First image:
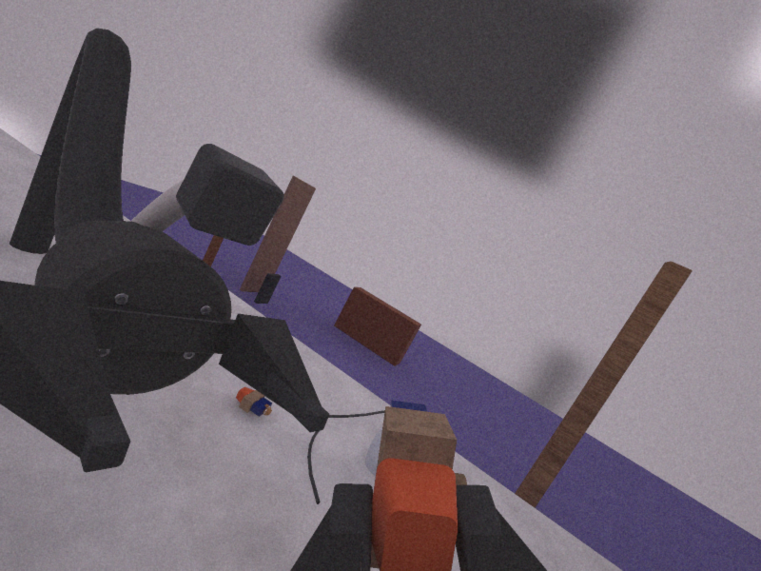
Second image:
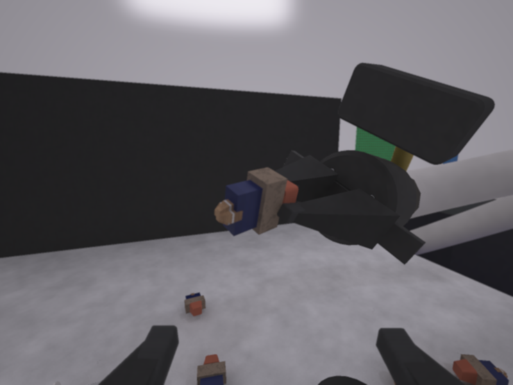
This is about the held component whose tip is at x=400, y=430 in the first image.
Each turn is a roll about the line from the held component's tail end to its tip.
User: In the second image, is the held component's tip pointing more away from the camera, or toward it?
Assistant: toward
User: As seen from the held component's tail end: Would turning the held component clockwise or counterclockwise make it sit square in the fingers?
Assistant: counterclockwise
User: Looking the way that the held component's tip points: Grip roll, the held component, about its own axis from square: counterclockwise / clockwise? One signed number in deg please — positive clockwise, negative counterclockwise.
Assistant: 8
